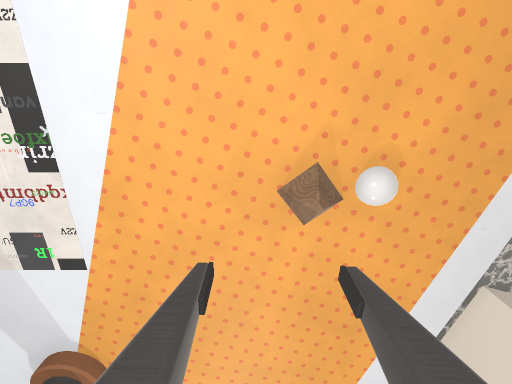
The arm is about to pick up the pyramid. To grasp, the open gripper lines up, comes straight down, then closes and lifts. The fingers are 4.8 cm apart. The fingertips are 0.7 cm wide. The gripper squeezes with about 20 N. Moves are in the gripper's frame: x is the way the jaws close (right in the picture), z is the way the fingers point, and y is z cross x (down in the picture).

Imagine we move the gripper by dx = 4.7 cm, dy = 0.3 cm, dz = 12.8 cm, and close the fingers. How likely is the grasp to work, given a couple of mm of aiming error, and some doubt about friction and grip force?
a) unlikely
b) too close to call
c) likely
a

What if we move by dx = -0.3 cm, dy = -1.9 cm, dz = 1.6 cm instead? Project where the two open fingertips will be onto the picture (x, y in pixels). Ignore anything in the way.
[211, 205] and [326, 208]

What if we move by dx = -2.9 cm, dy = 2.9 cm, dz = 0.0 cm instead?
[146, 324] and [260, 326]

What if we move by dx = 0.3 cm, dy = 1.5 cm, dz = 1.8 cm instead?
[226, 271] and [327, 273]

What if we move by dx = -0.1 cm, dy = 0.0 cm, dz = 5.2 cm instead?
[226, 211] and [309, 214]

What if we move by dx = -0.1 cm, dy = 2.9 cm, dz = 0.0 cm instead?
[213, 326] and [326, 329]

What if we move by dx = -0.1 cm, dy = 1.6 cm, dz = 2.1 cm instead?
[219, 269] and [318, 272]

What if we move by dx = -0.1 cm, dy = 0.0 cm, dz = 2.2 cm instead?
[219, 239] and [322, 242]
